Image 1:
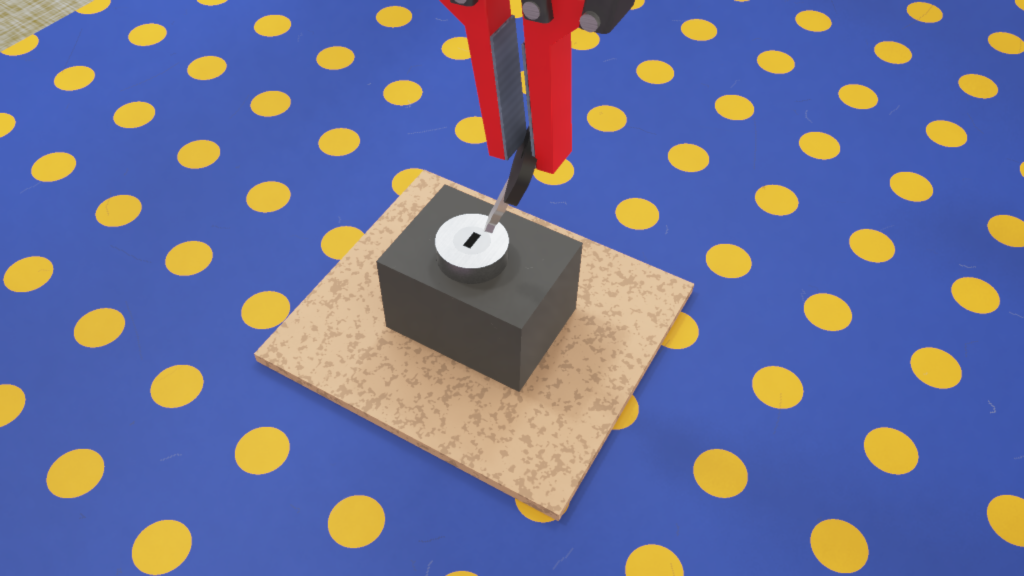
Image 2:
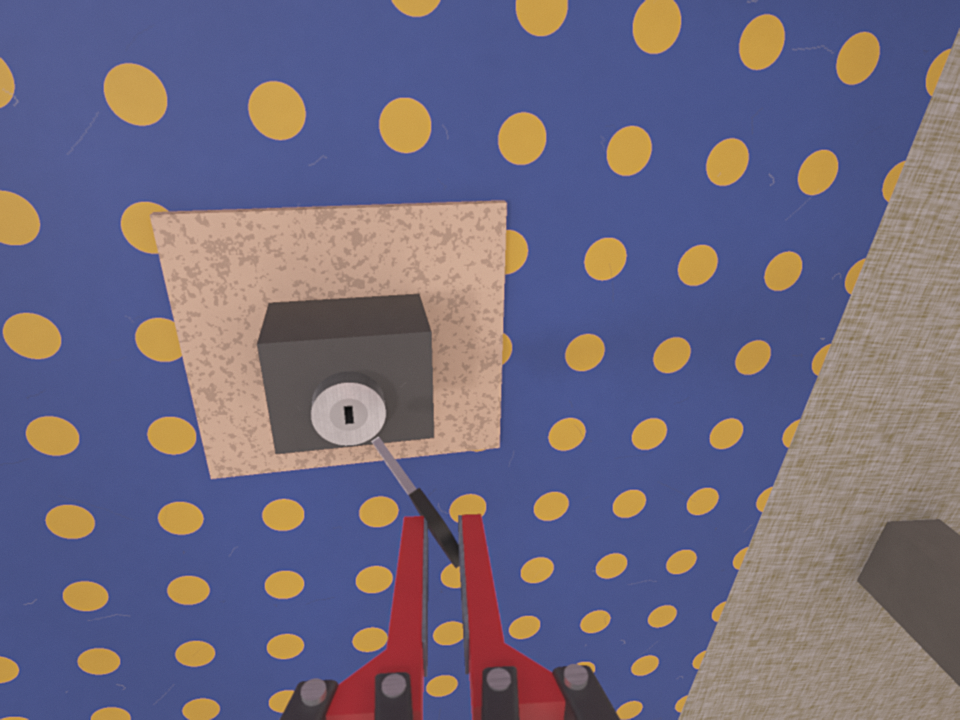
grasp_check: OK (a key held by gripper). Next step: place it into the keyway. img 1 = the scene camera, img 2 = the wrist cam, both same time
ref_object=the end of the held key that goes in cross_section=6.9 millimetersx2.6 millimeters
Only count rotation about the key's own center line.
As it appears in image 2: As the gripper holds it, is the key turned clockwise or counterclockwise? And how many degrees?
counterclockwise, 18°
